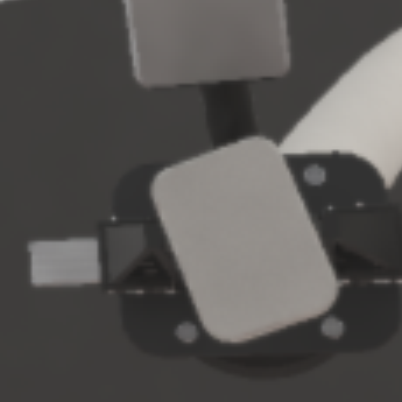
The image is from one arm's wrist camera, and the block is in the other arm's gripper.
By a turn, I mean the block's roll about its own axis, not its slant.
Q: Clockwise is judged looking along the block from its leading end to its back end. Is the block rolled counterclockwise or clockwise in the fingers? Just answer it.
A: counterclockwise
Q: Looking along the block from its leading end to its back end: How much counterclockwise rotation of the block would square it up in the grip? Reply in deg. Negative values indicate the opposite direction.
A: -17
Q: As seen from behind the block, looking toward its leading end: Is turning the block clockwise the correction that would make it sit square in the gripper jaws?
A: no
